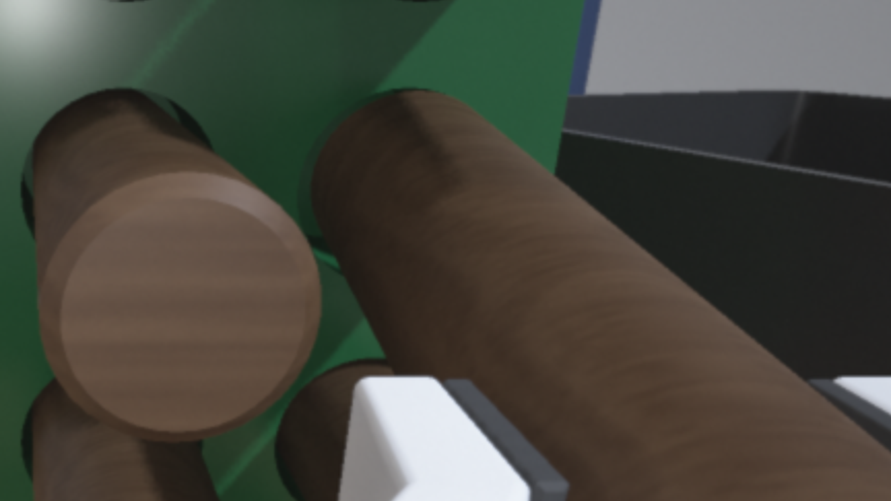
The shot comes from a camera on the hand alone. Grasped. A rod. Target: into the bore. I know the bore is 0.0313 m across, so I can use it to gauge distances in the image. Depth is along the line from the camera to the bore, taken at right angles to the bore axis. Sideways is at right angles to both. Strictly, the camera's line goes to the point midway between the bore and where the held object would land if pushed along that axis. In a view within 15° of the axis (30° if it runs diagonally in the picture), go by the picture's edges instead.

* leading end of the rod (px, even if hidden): [400, 178]
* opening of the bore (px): [397, 190]
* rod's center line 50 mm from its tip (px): [518, 326]
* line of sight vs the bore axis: 22°
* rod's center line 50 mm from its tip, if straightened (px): [565, 259]
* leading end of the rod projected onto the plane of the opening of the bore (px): [387, 171]
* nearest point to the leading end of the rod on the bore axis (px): [410, 197]
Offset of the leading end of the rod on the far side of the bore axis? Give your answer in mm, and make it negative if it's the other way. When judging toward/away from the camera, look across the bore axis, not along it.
-3
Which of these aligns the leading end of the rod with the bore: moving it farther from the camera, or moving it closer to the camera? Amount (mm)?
farther, 3 mm
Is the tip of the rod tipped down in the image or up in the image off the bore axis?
up
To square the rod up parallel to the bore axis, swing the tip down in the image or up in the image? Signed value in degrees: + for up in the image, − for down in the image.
-10
